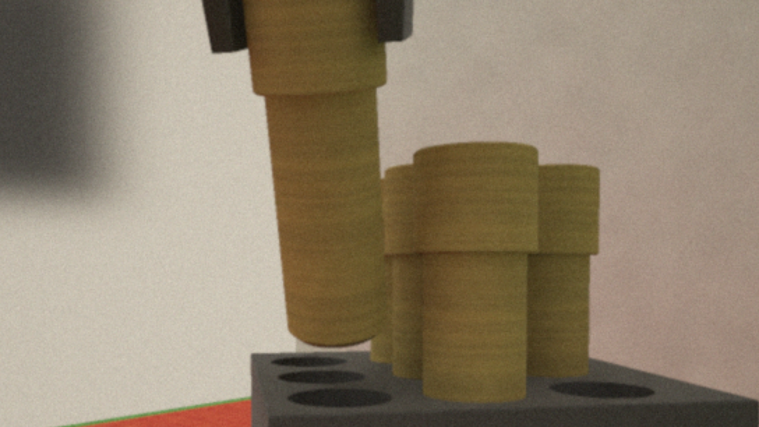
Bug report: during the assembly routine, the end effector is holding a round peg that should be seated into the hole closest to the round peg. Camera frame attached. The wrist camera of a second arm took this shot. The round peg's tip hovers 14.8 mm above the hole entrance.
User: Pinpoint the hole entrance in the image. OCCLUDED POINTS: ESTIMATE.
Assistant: (340, 397)
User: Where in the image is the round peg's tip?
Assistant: (337, 330)
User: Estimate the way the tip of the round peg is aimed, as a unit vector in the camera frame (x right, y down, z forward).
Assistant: [0.07, 0.93, 0.37]
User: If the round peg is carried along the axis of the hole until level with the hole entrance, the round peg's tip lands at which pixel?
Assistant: (338, 391)
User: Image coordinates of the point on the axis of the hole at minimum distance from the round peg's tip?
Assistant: (339, 333)
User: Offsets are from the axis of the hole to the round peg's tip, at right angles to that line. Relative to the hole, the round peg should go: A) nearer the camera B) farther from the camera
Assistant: A
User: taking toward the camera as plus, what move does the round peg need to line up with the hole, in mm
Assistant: +8.4 mm
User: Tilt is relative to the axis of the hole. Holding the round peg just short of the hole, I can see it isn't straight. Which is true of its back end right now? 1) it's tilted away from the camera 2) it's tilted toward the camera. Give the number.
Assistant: 2
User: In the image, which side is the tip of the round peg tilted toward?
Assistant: Right
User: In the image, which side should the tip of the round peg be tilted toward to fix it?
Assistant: Left
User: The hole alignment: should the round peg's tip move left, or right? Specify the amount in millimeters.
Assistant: Right, 0.4 mm
